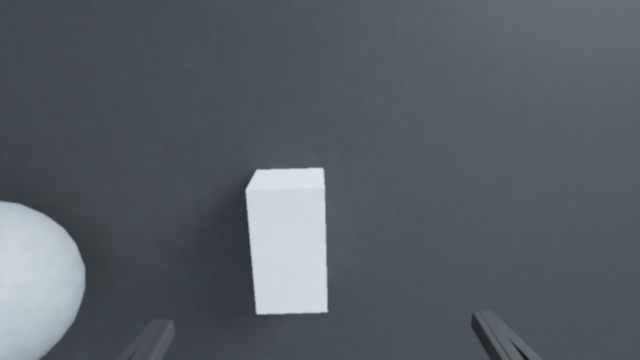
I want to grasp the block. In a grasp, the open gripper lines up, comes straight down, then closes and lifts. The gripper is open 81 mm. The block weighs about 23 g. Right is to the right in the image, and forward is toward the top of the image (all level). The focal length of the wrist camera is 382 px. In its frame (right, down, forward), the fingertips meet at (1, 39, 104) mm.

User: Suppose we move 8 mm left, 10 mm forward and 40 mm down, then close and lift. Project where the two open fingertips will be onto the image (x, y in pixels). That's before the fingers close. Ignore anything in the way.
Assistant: (188, 230) and (409, 225)

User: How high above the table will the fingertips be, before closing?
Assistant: 7 mm

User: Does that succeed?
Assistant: Yes.

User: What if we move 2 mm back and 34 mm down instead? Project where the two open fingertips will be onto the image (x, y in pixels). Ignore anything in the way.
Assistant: (208, 269) and (433, 263)

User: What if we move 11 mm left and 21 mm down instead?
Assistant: (163, 283) and (411, 276)

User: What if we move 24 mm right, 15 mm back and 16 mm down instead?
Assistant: (269, 333) and (519, 327)
